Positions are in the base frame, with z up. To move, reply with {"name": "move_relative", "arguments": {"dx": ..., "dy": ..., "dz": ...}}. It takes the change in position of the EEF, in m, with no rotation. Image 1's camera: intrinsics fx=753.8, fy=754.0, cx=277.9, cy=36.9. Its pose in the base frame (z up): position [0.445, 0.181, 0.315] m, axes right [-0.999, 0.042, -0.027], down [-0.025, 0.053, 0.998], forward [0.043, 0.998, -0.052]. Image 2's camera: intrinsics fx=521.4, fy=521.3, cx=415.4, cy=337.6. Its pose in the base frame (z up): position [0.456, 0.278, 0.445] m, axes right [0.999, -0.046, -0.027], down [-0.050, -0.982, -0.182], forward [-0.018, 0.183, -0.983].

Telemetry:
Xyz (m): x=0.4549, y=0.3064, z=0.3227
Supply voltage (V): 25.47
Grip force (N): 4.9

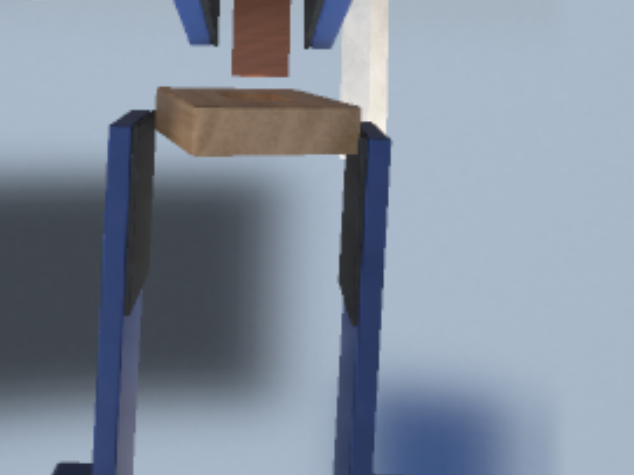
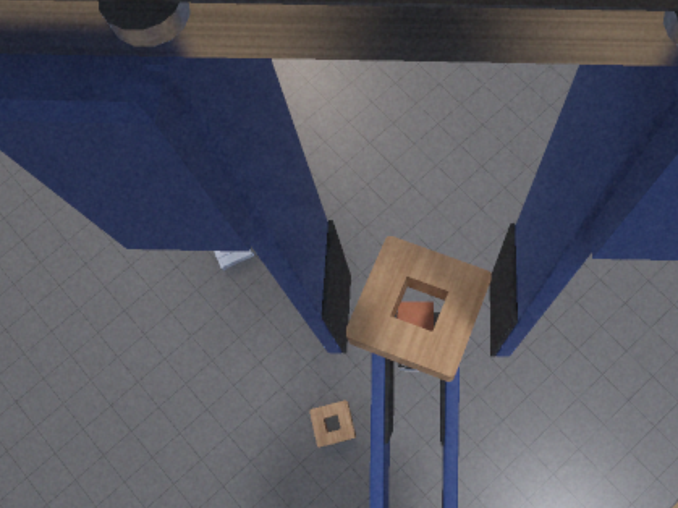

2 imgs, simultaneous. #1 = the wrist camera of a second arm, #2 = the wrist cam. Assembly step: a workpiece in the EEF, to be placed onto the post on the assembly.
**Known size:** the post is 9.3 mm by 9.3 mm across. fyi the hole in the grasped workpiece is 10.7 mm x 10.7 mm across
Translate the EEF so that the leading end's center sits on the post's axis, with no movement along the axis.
{"name": "move_relative", "arguments": {"dx": -0.0011, "dy": -0.0009, "dz": 0.0000}}
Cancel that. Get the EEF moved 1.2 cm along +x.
{"name": "move_relative", "arguments": {"dx": 0.0120, "dy": 0.0000, "dz": 0.0000}}
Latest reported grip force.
4.9 N
